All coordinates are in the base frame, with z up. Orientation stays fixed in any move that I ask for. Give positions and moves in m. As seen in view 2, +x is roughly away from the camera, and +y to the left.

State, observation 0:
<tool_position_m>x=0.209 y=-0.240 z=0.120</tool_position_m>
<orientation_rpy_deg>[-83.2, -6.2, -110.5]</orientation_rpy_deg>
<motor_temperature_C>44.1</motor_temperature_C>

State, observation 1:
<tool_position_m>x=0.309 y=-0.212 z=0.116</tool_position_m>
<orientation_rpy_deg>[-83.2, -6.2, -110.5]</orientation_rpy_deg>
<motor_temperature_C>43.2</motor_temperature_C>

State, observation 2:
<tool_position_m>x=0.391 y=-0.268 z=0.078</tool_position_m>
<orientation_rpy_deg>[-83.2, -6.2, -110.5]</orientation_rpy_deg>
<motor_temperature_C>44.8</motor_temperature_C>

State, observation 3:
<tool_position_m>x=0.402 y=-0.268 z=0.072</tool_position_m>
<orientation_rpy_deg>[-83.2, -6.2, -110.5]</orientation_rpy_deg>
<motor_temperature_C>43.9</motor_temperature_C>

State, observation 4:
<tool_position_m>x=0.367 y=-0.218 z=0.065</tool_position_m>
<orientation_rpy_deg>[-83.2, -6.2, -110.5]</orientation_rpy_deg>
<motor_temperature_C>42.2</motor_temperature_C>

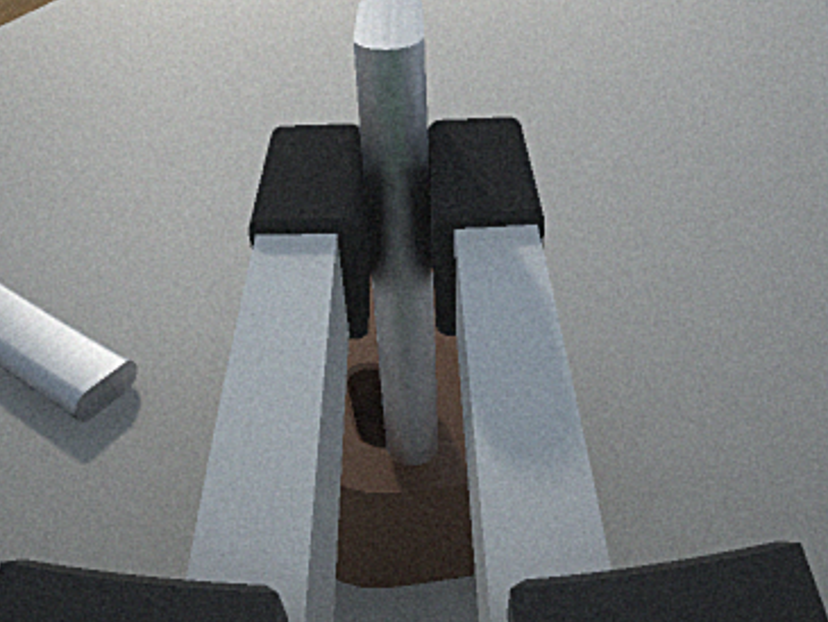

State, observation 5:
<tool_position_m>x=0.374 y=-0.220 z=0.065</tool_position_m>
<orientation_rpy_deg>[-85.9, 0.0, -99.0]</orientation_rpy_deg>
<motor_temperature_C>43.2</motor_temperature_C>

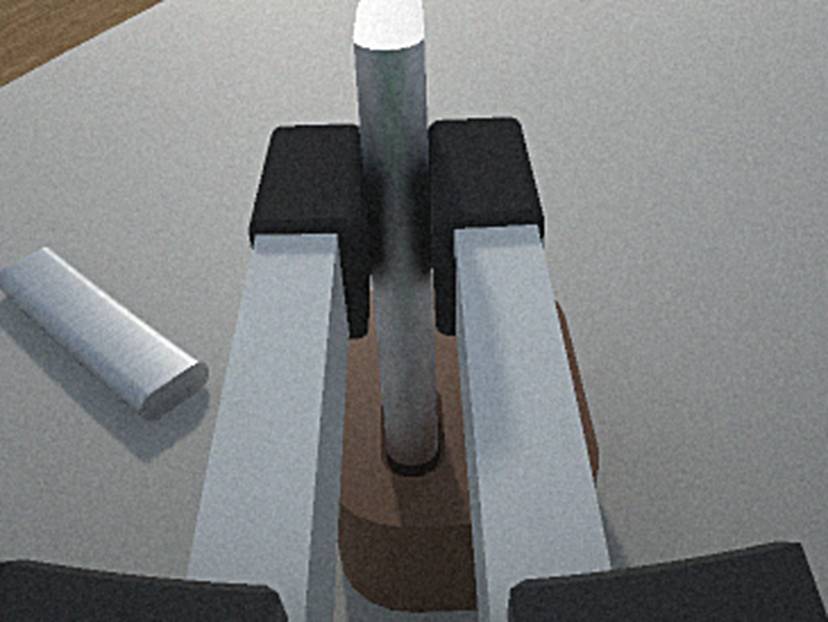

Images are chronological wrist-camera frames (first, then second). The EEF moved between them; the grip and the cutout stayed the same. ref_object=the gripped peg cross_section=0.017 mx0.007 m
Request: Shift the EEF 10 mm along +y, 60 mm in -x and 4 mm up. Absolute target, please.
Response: x=0.314 y=-0.210 z=0.069
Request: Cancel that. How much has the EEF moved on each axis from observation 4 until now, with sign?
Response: x=0.007 y=-0.002 z=0.000
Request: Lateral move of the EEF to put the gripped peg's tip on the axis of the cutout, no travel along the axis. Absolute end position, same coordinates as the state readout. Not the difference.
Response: x=0.374 y=-0.220 z=0.065
